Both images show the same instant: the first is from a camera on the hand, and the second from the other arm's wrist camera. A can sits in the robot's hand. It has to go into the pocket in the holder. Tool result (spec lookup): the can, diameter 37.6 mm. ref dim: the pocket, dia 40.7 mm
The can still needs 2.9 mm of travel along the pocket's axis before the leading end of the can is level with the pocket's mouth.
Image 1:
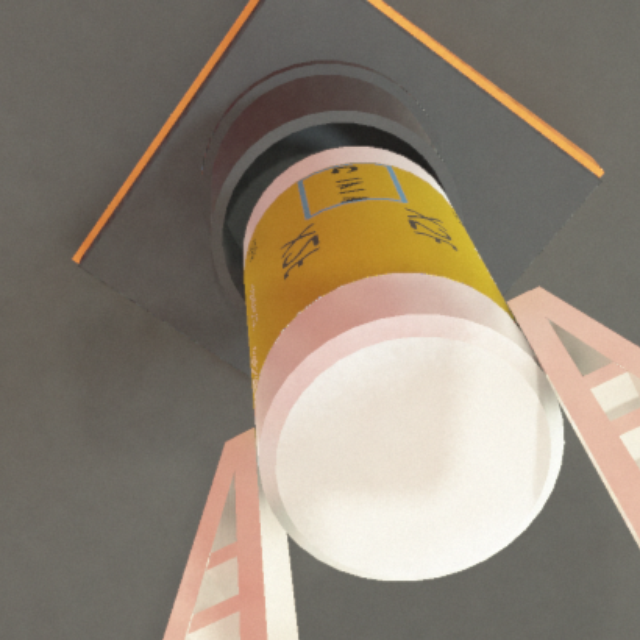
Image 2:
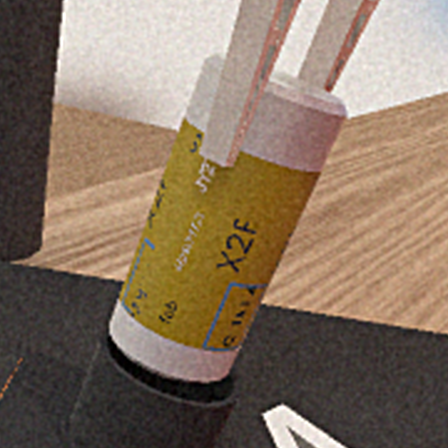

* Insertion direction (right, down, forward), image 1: [0.01, -0.44, 0.90]
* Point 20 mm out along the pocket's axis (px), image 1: (347, 275)
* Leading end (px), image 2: (167, 352)
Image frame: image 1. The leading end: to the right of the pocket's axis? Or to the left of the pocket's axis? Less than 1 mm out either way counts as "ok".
Right
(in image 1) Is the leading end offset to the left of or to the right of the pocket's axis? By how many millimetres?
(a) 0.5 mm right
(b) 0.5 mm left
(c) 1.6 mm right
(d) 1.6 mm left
c
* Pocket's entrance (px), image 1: (336, 236)
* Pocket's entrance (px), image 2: (171, 363)
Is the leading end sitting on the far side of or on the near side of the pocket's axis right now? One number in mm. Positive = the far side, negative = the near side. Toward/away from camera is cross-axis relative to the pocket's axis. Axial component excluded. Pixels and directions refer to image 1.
+1.8
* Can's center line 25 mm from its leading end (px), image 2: (199, 274)
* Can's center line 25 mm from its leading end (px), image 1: (365, 301)
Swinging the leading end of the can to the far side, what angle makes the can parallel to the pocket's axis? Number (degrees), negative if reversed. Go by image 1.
+1
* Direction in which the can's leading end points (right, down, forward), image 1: [0.00, -0.46, 0.89]
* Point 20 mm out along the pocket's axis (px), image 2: (197, 303)
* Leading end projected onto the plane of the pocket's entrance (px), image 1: (347, 243)
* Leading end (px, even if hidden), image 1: (349, 248)
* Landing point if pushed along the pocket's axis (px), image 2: (163, 360)
